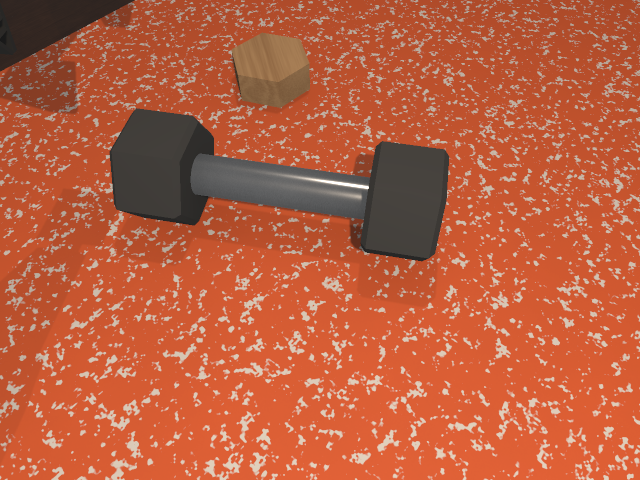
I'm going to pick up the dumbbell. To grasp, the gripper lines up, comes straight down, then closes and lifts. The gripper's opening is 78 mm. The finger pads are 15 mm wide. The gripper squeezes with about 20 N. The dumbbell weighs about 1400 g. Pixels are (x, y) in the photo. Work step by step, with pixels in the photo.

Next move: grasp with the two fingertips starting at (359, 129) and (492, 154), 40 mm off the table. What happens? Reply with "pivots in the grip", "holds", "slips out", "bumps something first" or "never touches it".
Way in: clear.
Between the pads: nothing. They close 5 mm to the side of it.
Answer: never touches it
